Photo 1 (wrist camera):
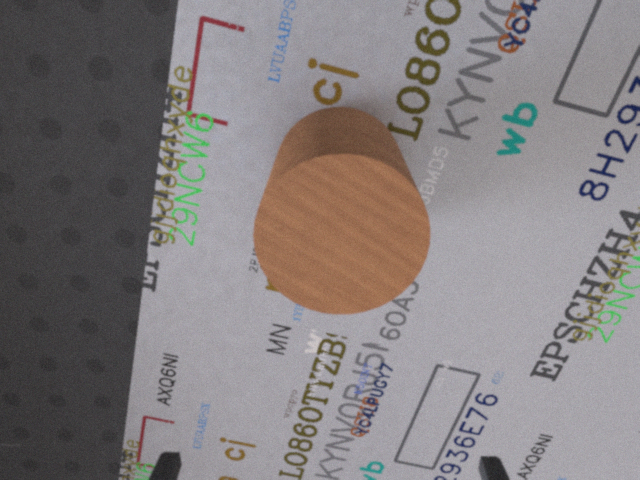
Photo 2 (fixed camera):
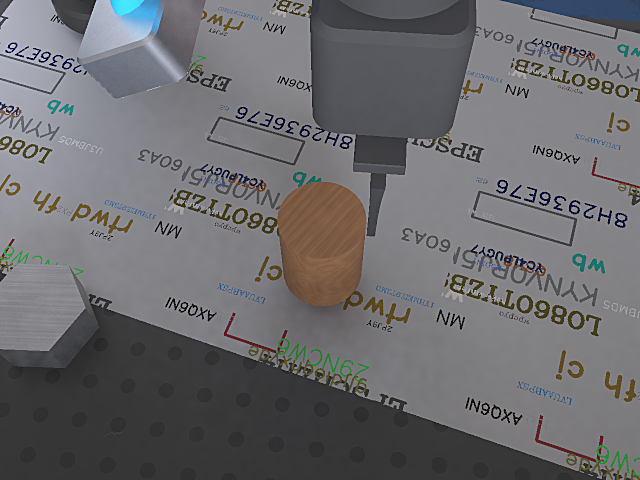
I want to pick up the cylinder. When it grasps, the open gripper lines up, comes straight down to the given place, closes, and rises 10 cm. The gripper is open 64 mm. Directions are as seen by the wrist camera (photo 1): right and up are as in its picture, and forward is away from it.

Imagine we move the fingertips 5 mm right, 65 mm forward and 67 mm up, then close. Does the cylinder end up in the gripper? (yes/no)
yes

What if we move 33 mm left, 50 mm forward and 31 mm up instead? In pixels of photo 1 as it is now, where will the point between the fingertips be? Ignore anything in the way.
[221, 291]
